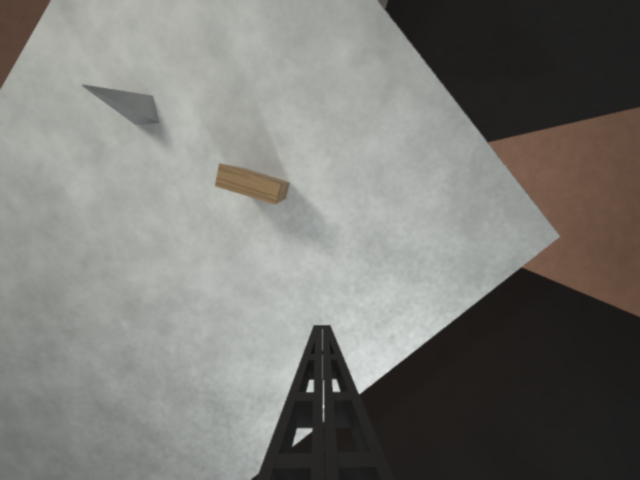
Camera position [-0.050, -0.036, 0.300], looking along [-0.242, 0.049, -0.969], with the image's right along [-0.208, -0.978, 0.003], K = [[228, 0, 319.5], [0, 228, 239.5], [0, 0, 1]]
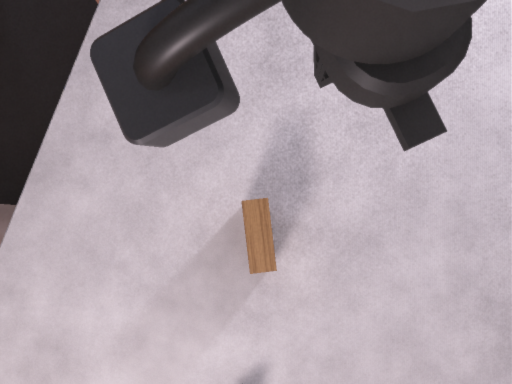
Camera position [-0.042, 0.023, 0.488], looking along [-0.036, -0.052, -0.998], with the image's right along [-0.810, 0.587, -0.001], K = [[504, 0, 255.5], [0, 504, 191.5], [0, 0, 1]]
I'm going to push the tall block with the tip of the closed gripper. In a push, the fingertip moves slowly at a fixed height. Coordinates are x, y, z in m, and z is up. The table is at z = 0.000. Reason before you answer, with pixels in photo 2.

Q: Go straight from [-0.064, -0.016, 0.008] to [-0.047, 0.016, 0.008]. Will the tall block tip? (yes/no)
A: Center of mass: [258, 234]
Path: [252, 177] to [256, 215]
The push is 0.008 m up, and the edge of the base is 0.030 m past the center of mass.
Tipping takes table friction over about 3.8, and most tables have less.
Answer: no
